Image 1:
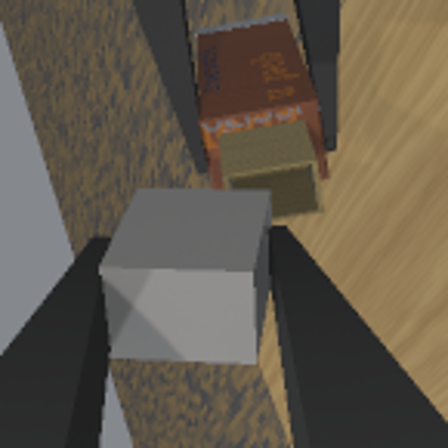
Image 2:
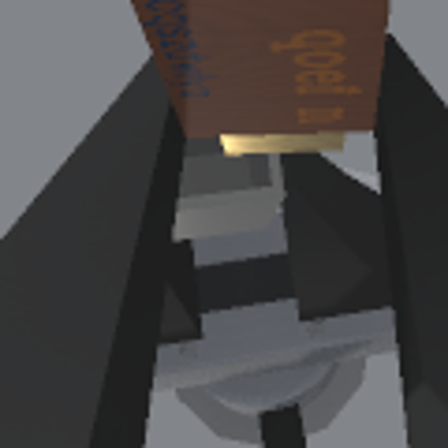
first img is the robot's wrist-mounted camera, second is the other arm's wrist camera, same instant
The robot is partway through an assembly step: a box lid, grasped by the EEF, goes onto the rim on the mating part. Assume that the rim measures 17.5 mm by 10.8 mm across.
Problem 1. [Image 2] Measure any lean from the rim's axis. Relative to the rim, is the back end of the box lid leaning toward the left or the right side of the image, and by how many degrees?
Toward the left side, 9 degrees
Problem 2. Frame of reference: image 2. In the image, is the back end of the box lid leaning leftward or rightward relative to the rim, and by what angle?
Leftward, 9°
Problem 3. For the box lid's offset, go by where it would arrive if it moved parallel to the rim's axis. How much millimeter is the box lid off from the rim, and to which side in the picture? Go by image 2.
13 mm to the left
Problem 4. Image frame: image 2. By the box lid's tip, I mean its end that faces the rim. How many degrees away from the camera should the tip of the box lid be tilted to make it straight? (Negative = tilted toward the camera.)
3°
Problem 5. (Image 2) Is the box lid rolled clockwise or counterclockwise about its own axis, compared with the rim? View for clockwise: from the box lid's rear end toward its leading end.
clockwise
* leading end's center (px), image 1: (206, 229)
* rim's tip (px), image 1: (273, 194)
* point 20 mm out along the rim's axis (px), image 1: (283, 243)
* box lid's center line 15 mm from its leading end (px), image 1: (192, 274)
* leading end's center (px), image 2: (210, 157)
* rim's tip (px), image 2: (284, 117)
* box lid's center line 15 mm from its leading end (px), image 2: (203, 178)
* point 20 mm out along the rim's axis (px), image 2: (288, 151)
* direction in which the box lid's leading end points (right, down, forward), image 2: [0.18, -0.39, -0.90]
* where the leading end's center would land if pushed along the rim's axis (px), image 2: (201, 133)
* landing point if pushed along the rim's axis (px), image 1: (205, 195)
